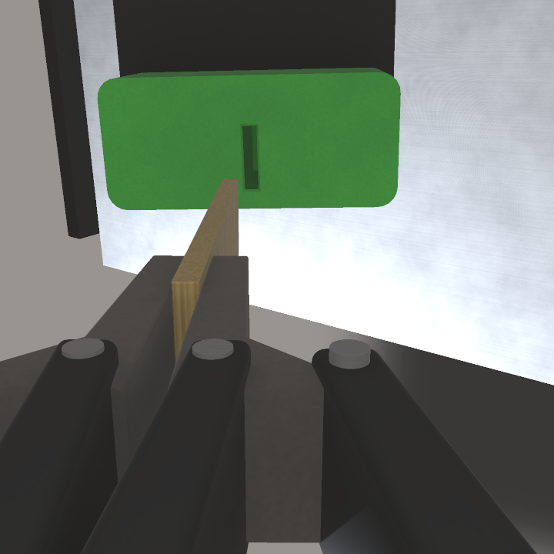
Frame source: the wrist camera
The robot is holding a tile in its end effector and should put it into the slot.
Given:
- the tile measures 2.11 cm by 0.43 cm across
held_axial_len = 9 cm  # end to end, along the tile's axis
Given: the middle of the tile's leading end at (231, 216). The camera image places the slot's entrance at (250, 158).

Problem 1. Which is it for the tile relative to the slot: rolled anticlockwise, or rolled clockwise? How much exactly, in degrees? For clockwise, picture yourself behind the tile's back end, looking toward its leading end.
clockwise, 1.5 deg

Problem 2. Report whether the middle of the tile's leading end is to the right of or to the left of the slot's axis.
left

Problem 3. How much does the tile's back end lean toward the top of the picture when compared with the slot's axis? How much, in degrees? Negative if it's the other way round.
1.5

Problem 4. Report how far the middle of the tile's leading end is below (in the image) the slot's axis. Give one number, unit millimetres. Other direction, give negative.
9.2

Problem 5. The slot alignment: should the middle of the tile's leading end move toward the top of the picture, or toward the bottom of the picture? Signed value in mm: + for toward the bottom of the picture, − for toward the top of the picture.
-9.2
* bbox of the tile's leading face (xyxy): [222, 179, 239, 252]
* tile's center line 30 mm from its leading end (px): (221, 244)
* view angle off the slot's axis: 10.8 deg
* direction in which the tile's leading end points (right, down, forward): [0.01, -0.29, 0.96]

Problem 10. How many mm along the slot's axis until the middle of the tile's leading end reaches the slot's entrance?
Hard to tell from nearly end-on: about 37 to 61 mm. A look from the side would help.
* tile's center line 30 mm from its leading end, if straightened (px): (217, 247)
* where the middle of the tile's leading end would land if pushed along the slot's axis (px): (245, 185)
